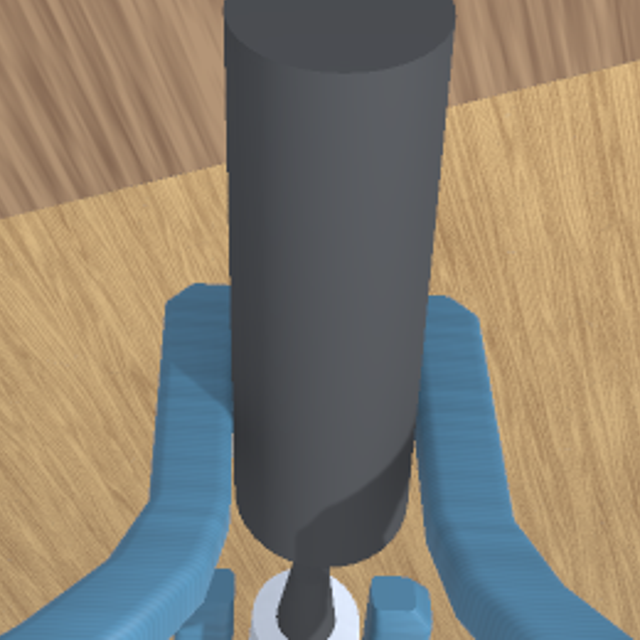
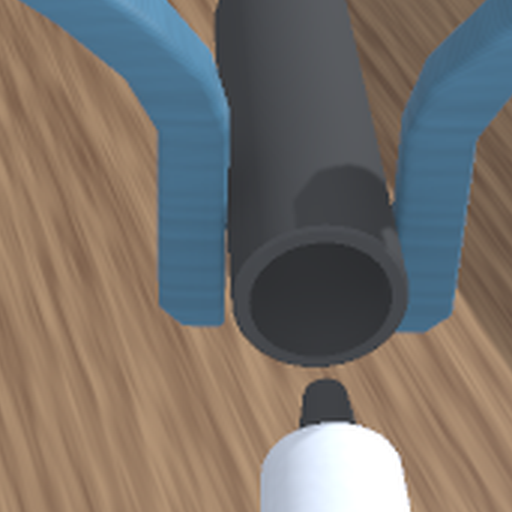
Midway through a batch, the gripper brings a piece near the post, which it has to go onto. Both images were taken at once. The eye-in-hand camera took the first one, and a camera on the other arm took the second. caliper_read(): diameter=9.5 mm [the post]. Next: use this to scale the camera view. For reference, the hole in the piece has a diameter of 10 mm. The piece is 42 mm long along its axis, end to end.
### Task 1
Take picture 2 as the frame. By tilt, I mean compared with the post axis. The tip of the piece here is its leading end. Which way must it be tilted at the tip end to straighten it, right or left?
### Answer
left
